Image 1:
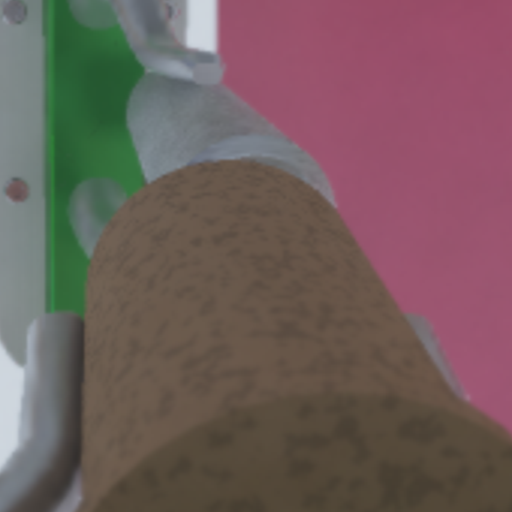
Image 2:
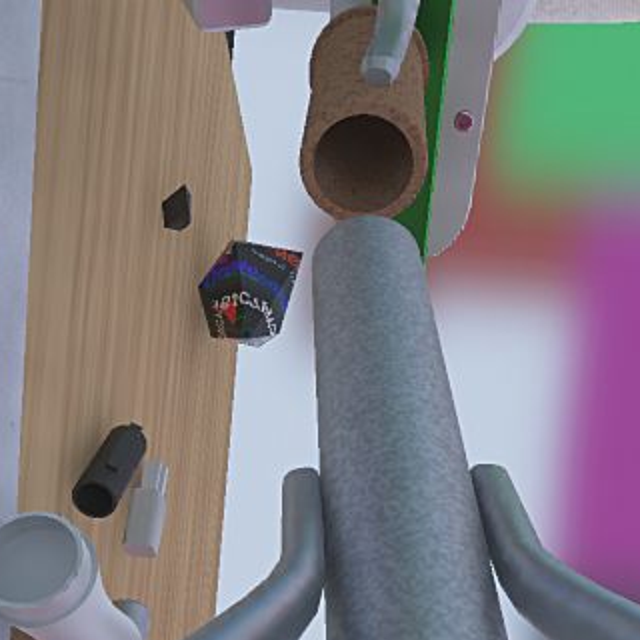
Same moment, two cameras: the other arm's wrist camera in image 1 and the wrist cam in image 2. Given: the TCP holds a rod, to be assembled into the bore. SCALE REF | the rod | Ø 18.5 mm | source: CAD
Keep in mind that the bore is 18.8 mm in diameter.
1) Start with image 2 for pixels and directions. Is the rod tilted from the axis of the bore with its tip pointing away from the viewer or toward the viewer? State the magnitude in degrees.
Away, 1°

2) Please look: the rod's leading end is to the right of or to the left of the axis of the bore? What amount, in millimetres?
Right, 1.3 mm

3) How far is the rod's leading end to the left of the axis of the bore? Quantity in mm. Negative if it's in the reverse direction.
-1.3

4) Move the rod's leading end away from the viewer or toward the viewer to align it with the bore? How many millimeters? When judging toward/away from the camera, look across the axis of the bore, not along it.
Toward, 5.6 mm

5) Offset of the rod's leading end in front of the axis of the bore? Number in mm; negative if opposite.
-5.6

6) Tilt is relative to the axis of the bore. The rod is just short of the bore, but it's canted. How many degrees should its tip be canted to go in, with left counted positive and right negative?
-5°

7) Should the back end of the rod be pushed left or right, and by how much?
Left, 5°
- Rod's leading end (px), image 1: (253, 224)
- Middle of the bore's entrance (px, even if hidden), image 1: (223, 292)
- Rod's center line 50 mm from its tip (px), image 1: (202, 149)
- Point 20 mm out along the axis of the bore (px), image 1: (203, 221)
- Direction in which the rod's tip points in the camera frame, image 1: [0.07, 0.28, -0.96]
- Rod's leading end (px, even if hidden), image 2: (365, 260)
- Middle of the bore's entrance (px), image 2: (362, 165)
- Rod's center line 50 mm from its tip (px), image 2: (392, 468)
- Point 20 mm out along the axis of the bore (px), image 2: (359, 220)
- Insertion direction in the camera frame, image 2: [0.07, -0.73, 0.68]
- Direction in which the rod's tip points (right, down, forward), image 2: [-0.03, -0.72, 0.69]
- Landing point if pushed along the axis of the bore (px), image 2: (368, 194)
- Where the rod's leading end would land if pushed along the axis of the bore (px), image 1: (287, 306)
